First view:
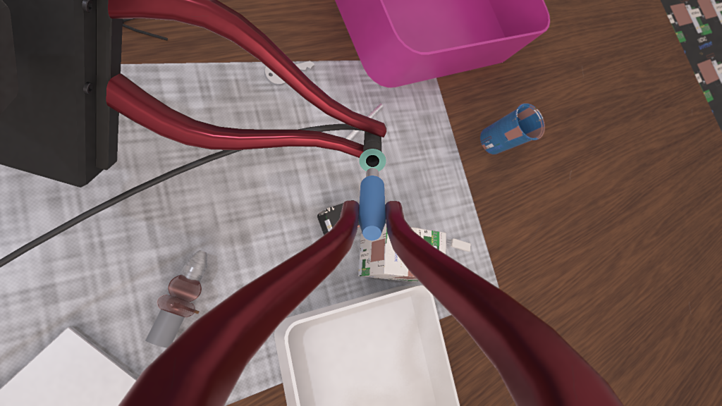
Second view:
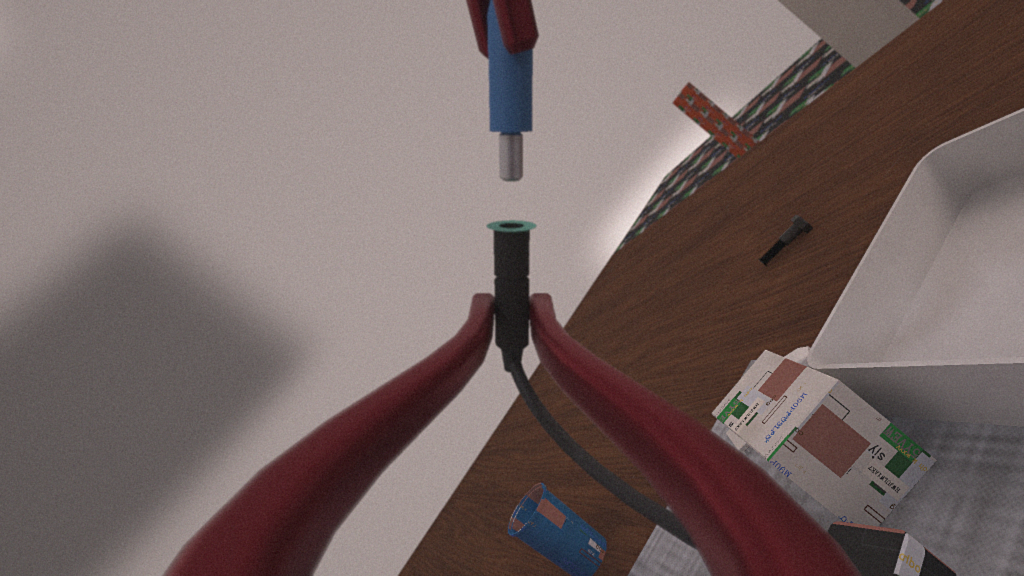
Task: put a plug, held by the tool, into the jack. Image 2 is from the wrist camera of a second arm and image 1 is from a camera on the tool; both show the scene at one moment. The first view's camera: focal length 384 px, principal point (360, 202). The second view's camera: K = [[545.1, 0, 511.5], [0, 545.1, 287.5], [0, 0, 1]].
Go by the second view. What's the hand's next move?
It's lined up and straight, so slide it straight in.
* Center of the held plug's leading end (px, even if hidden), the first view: (372, 172)
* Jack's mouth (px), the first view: (372, 161)
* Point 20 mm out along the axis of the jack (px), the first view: (372, 183)
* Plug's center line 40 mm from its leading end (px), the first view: (372, 230)
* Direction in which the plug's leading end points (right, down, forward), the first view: [0.03, -0.55, 0.83]
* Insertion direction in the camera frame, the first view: [0.03, -0.55, 0.83]
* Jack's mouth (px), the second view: (511, 225)
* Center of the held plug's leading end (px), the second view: (511, 180)
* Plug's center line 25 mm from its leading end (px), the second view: (510, 63)
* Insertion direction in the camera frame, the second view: [0.01, 0.94, 0.33]
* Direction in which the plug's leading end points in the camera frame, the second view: [0.01, 0.94, 0.33]
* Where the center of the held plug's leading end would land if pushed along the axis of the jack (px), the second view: (511, 225)
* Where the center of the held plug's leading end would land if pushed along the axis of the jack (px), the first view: (372, 161)
